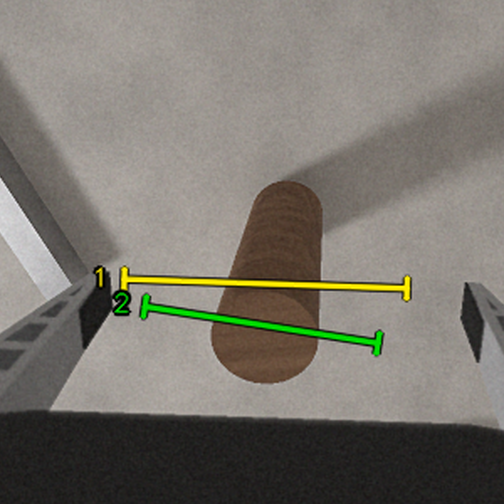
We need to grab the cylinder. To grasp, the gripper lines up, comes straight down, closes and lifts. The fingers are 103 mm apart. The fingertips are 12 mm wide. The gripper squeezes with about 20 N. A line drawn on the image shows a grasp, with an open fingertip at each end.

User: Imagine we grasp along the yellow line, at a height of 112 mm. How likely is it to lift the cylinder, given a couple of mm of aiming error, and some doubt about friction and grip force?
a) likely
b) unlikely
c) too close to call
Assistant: b
